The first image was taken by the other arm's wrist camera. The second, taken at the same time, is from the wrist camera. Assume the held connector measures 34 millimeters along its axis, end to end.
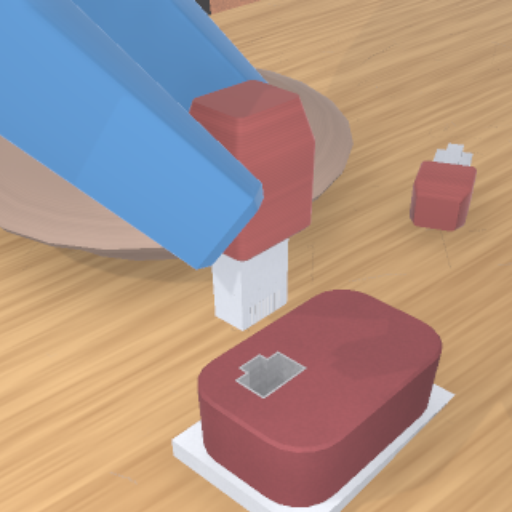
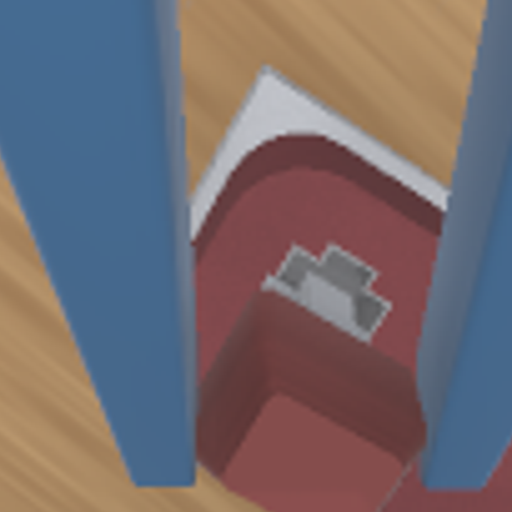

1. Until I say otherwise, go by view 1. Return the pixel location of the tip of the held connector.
x=251, y=310

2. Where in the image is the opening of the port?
x=271, y=374

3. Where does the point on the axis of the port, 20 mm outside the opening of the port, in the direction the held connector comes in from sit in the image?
x=271, y=286

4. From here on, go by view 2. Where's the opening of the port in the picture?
x=324, y=305

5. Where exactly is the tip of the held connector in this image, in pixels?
x=301, y=330

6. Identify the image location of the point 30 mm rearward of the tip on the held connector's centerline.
x=310, y=453

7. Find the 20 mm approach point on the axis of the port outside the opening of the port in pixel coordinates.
x=332, y=371

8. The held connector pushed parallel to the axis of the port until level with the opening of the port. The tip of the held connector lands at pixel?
x=297, y=278

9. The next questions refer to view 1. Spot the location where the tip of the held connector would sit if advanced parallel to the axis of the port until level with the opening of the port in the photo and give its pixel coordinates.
x=253, y=381

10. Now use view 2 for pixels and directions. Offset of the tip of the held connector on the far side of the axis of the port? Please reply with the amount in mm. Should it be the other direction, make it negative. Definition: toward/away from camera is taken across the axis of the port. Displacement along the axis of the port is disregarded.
-3.4

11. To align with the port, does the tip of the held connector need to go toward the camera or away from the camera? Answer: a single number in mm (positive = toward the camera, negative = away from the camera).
-3.4

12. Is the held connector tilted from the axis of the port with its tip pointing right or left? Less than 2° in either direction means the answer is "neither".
neither
